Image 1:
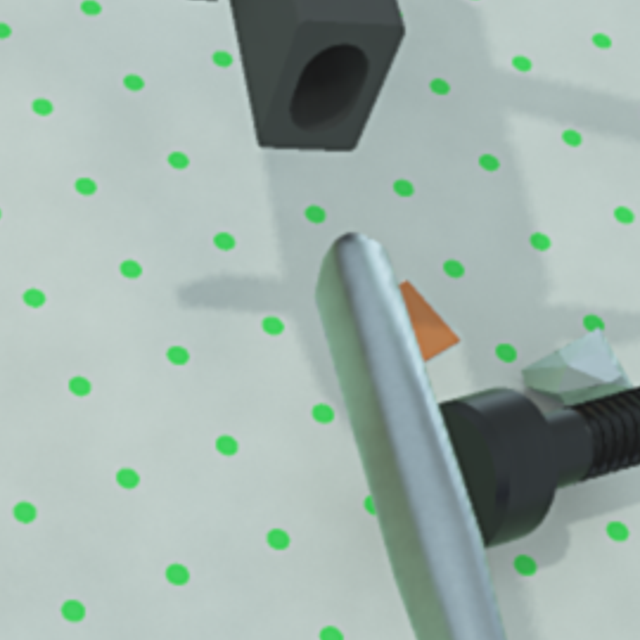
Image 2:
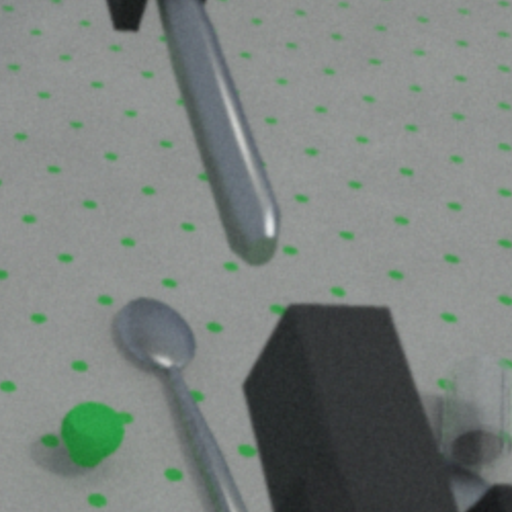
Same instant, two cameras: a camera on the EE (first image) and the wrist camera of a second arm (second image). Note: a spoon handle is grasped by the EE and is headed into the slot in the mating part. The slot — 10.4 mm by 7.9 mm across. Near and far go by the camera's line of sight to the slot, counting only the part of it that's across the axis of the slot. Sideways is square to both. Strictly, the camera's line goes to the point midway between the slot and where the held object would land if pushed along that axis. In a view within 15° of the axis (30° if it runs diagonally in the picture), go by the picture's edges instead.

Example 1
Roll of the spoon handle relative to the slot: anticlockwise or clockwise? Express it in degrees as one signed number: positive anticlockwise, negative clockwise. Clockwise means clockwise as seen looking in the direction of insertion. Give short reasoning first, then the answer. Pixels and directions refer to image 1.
Across its leading end, its midline runs from [329, 273] to [357, 232]
Matched to the slot, that would run from [334, 273] to [353, 231]
So it's rolled about 11° clockwise
Answer: -11
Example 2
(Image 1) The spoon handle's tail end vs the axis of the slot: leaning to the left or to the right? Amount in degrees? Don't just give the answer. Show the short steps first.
Leading end at [343, 253]
30 mm back along its center line: [405, 456]
If it were straight, that would be at [390, 457]
The difference has a component of 15.2 px to the right
At about 10.92 px/mm, that's 15.2 / 10.92 = 1.4 mm
Its tail end leans asin(1.4 / 30) = 3° that way, so its leading end points to the left
Answer: Right, 3°
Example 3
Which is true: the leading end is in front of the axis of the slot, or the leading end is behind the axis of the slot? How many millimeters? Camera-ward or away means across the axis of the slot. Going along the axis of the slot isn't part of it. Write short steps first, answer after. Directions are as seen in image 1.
Image 1: leading end at [343, 253], slot at [328, 89]
Image 2: leading end at [261, 251], slot at [312, 349]
Let g be the gap along the axis, d the offset away from image 1's camera, and s the offset to the right in image 1
s ≈ -2.3 mm
In image 1 it looks 16.1 mm out along the axis: 0.6 g + 0.8 d + 0.01 s = 16.1
In image 2 it looks 14.8 mm out along the axis: 0.78 g - 0.25 d + 0.57 s = 14.8
Solving: g = 21.9 mm, d = 3.8 mm
Answer: Behind, 3.8 mm
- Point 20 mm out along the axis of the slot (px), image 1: [356, 205]
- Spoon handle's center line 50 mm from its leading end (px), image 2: [185, 25]
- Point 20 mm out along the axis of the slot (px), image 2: [278, 234]
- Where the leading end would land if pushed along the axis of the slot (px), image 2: [295, 375]
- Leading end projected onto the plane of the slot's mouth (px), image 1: [314, 127]
